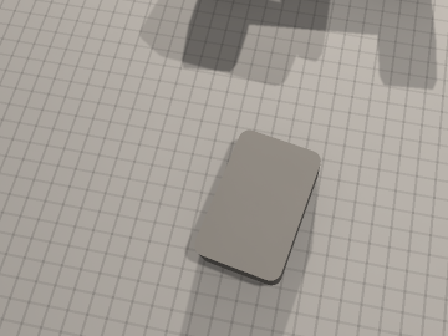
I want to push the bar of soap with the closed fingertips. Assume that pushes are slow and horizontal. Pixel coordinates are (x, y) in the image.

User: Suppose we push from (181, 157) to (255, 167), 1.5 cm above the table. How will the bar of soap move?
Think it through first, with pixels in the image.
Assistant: In the image, it goes mostly right.
The center of mass is at (260, 206).
The push's line passes above the center of mass.
Pushing right, above the center of mass, turns it clockwise.
Answer: It slides, and turns clockwise by about 20° (seen from above).
